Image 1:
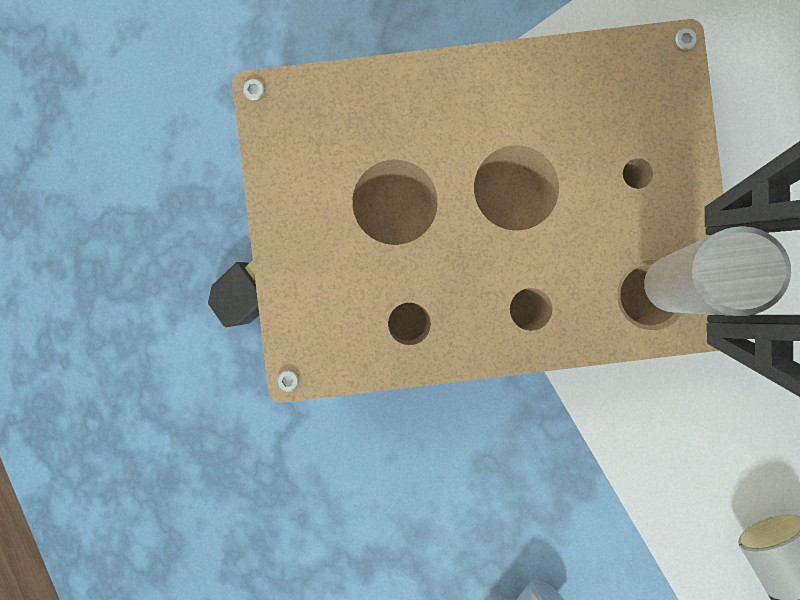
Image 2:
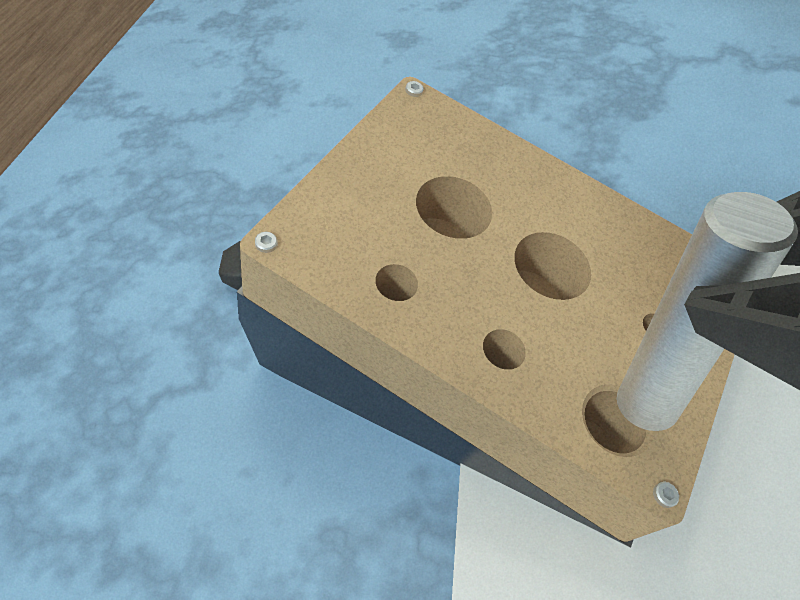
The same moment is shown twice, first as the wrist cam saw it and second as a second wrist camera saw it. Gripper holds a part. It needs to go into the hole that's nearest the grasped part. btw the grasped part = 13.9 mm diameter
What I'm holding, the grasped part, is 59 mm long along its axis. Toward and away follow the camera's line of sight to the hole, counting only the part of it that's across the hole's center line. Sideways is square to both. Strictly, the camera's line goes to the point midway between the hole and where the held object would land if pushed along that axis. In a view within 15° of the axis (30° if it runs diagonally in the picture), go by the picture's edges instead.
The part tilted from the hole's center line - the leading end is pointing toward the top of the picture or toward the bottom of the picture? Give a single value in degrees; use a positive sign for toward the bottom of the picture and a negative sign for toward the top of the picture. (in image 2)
+14
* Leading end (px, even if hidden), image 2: (646, 405)
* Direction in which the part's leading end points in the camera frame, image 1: [0.25, 0.01, 0.97]
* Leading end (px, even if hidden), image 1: (674, 283)

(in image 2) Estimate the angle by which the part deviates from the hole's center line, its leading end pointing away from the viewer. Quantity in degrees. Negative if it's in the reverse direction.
+5

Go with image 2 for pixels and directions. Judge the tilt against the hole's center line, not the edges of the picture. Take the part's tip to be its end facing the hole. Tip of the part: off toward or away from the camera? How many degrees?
Away, 5°
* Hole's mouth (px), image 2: (617, 419)
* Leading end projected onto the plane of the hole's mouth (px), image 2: (630, 417)
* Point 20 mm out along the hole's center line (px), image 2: (663, 387)
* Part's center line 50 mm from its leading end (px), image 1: (728, 273)
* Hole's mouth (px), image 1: (652, 295)
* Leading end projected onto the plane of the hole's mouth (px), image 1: (660, 284)
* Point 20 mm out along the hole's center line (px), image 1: (689, 294)

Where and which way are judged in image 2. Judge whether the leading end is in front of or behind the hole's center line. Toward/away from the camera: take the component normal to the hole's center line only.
Behind
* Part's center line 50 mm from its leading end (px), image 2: (731, 253)

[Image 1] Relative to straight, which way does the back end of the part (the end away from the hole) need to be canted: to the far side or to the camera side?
Far side

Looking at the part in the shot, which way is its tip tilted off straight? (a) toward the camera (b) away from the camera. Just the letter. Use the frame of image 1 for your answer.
b
